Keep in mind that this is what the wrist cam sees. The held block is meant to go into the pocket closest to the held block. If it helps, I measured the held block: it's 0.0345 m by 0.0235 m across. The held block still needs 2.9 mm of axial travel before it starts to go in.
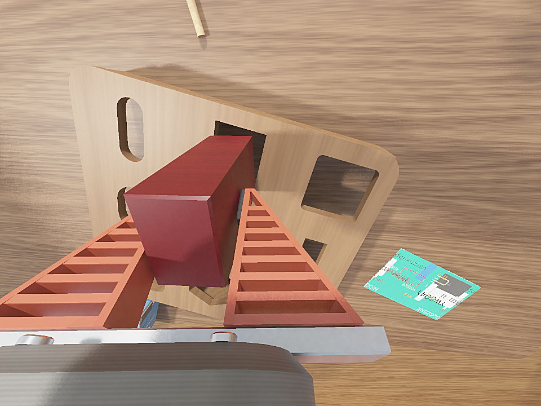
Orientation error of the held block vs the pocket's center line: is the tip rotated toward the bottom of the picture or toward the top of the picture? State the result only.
Up
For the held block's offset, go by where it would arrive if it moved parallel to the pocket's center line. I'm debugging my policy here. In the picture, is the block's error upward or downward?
Downward
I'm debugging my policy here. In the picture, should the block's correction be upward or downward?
Upward
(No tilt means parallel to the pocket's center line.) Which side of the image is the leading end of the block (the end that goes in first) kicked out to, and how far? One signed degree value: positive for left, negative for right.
3.4°
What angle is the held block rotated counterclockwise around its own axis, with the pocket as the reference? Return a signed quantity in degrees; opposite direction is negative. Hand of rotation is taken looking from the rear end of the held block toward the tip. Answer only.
14.4
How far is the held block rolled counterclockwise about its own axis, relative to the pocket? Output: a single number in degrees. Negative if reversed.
14.4
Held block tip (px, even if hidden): (234, 165)
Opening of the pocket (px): (235, 161)
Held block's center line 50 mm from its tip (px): (205, 208)
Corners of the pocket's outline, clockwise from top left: (215, 120), (266, 135), (252, 197), (207, 184)
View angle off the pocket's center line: 23.4°
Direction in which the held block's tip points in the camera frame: [0.05, -0.48, 0.88]
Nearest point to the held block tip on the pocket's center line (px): (233, 163)
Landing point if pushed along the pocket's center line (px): (235, 163)
